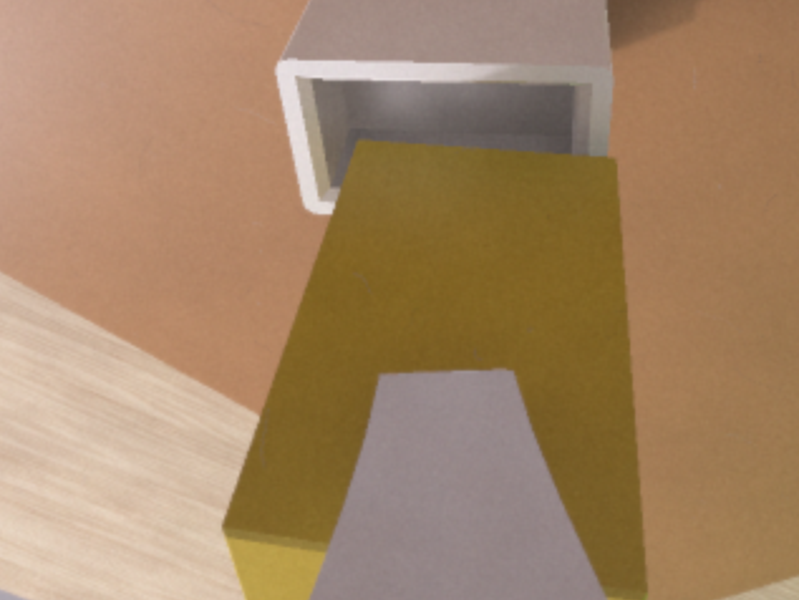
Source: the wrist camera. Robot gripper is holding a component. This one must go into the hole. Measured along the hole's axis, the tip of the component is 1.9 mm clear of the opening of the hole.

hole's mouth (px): (443, 147)
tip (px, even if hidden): (484, 198)
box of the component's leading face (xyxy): [362, 140, 611, 254]
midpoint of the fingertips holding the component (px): (449, 457)
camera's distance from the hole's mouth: 14.1 cm
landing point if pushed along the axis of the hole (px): (484, 191)
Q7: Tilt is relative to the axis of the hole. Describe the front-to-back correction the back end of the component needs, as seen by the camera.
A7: Leaning away from the camera
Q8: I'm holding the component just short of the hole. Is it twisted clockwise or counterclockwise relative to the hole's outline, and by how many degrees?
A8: Clockwise, 2 degrees.
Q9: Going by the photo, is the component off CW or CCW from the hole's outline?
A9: It's off 2° CW.
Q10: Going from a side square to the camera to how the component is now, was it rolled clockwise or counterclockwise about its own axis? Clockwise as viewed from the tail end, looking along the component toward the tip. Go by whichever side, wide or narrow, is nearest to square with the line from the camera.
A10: counterclockwise
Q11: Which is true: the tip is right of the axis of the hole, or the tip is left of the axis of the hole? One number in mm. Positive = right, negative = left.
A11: +8.2
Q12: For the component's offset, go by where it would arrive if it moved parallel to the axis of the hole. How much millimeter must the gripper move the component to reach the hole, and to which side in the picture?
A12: 8.2 mm to the left
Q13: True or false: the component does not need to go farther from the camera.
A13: True
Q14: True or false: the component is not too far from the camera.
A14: False
